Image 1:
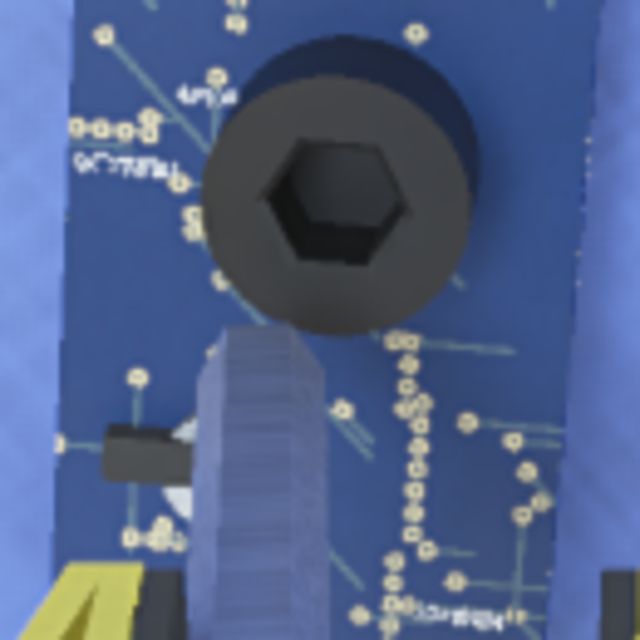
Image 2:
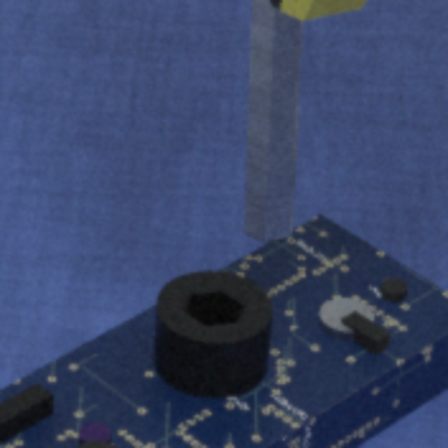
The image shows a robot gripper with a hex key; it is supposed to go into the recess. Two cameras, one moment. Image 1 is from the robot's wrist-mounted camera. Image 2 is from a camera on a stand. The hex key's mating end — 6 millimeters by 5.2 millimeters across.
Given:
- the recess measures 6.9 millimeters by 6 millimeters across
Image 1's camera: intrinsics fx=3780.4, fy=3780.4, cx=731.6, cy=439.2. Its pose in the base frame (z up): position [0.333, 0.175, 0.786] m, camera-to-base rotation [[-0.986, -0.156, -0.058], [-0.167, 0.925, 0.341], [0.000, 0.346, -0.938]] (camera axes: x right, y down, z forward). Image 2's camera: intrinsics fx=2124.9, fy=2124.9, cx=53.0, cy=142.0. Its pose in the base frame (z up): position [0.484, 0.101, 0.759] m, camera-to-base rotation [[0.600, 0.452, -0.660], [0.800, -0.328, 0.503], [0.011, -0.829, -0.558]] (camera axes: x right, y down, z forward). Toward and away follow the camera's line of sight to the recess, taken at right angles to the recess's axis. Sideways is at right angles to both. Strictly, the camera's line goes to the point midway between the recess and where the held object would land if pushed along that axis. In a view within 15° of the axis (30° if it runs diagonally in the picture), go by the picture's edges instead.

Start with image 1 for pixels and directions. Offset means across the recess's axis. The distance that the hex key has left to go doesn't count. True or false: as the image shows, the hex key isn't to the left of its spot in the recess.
False
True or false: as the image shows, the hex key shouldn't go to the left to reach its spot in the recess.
True
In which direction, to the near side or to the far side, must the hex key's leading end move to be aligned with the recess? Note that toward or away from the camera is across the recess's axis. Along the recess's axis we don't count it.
near side
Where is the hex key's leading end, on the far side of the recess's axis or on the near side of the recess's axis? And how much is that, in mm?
6.0 mm to the far side
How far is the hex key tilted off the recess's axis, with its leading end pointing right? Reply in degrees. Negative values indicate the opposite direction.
-7
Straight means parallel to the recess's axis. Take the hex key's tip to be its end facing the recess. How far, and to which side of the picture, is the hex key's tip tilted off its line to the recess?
7° to the left
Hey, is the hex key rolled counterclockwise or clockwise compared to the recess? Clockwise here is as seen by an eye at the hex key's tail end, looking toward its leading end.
counterclockwise
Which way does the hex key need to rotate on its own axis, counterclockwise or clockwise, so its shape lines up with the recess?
clockwise
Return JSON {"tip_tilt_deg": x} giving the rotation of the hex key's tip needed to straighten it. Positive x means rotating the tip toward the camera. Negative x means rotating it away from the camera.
{"tip_tilt_deg": -2}
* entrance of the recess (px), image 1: [334, 208]
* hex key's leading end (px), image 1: [262, 372]
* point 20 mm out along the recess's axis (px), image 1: [290, 339]
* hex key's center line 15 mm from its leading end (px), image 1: [259, 510]
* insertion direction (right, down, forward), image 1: [0.00, -0.35, 0.94]
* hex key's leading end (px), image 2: [268, 231]
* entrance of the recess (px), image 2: [214, 305]
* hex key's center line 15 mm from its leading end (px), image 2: [273, 111]
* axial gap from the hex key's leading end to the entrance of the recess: 9.1 mm
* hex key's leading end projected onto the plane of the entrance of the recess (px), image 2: [262, 295]
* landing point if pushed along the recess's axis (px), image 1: [283, 311]
